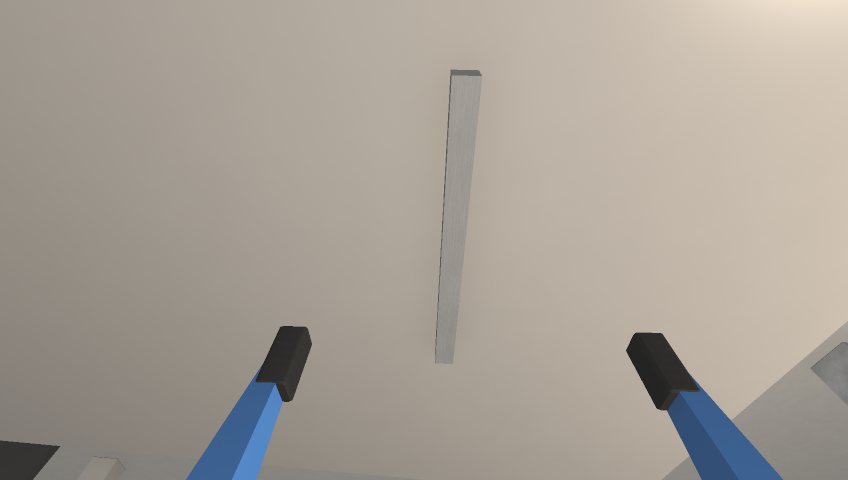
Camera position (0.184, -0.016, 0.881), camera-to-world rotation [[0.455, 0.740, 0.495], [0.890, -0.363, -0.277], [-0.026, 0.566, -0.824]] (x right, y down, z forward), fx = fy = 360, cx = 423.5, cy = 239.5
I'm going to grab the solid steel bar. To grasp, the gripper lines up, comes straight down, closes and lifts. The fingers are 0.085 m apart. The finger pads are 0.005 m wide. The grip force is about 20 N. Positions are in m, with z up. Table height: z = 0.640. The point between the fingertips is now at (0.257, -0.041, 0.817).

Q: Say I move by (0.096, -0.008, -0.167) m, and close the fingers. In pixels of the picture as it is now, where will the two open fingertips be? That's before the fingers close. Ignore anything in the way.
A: (436, 246) and (544, 248)

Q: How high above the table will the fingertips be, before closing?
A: 0.010 m

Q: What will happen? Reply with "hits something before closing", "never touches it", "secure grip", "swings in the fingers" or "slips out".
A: secure grip

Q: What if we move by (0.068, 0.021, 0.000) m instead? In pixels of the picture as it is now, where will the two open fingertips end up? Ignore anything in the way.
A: (479, 437) and (728, 443)

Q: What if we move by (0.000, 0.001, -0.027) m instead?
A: (337, 270) and (596, 274)

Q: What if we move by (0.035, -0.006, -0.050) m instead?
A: (381, 297) and (577, 300)
